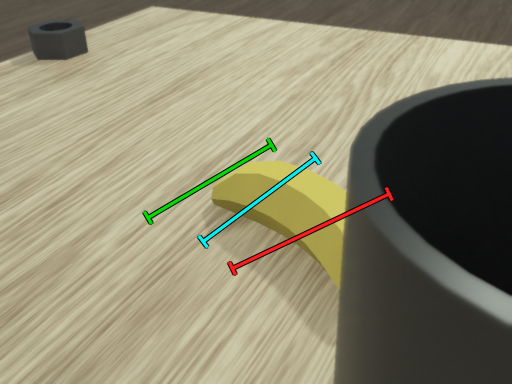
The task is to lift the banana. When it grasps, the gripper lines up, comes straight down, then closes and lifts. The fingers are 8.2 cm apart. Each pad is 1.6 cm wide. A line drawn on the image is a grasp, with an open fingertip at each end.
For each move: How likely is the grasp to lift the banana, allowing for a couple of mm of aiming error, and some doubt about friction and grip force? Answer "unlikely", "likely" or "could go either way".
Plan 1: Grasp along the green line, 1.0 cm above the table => unlikely
